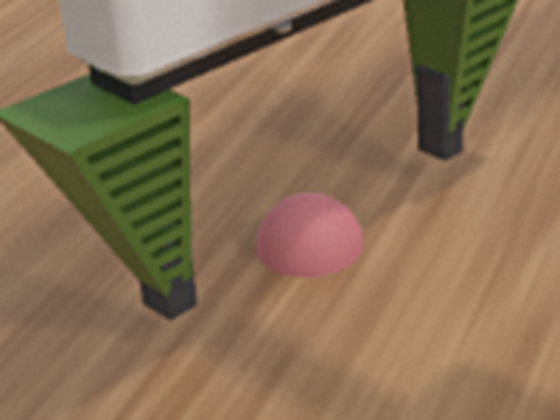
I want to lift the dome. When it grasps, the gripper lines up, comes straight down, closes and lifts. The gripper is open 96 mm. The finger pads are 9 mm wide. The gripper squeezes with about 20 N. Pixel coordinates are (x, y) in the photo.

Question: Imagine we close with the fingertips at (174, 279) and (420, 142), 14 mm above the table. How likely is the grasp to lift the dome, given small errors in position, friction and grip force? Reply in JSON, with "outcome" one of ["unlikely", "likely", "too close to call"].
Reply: {"outcome": "unlikely"}
